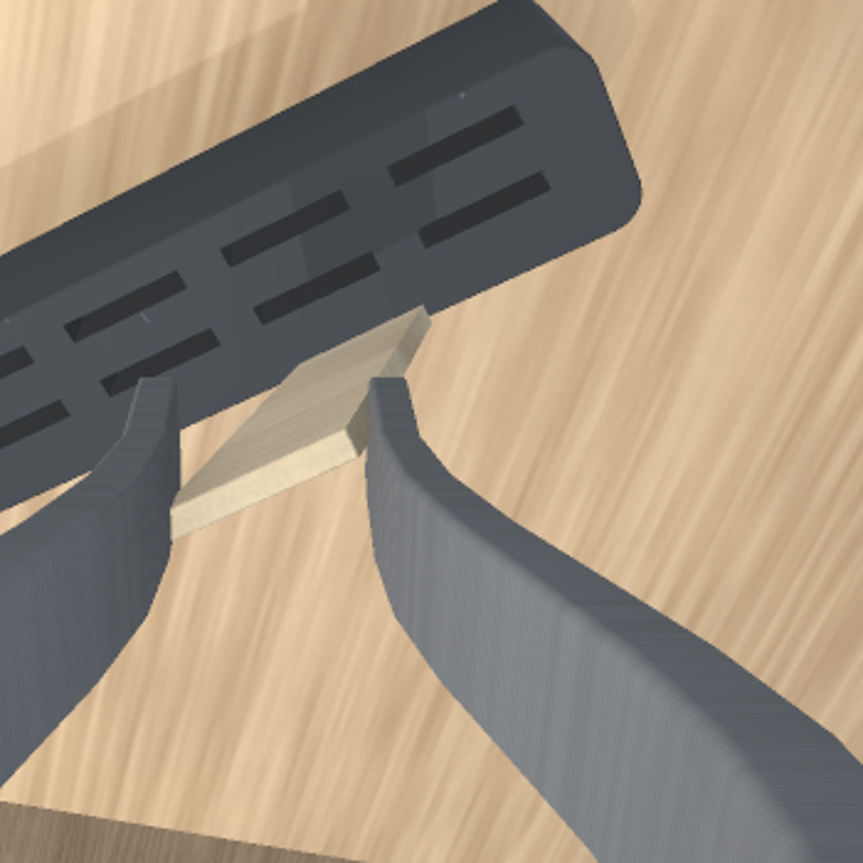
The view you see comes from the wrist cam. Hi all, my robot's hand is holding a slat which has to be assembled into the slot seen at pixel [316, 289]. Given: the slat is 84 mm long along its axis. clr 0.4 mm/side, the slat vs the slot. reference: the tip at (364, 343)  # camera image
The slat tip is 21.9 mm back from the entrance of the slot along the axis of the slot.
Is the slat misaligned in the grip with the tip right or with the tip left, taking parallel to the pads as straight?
right
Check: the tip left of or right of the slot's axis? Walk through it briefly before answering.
Tip at (364, 343), slot at (316, 289)
Gap along the axis ≈ 21.9 mm
Pushed straight in, it lands at (357, 295)
Its miss has a component of 40.3 px right
Scale that way ≈ 5.25 px/mm
Offset = 40.3 / 5.25 = 7.7 mm
Answer: right
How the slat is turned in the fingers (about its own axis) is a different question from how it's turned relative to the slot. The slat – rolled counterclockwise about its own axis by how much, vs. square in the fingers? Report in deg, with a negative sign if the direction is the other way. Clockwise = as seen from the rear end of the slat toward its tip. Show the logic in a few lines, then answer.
Across its tip, its midline runs from (360, 334) to (369, 352)
Square in the fingers, that would run from (364, 333) to (364, 353)
So it's rolled about 28° counterclockwise
Answer: 28
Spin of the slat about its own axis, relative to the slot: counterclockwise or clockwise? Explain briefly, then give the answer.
Across its tip, its midline runs from (360, 334) to (369, 352)
Matched to the slot, that would run from (360, 334) to (368, 353)
So it's rolled about 2° counterclockwise
Answer: counterclockwise
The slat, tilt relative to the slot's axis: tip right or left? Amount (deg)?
10° right
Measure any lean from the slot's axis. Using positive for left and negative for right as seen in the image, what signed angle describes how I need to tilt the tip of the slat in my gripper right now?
10°
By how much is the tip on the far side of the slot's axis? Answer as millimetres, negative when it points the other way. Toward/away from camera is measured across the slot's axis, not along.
2.3
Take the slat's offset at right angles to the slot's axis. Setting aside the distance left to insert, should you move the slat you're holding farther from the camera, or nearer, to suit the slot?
Nearer
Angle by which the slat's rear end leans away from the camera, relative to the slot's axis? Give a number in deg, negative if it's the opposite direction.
-15
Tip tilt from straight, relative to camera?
15° away from the camera.
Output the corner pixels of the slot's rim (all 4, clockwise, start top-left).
(252, 307), (371, 250), (381, 270), (262, 325)
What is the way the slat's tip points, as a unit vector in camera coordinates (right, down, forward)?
[0.21, -0.27, 0.94]
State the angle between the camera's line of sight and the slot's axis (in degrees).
23
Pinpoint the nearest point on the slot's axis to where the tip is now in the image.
(319, 337)
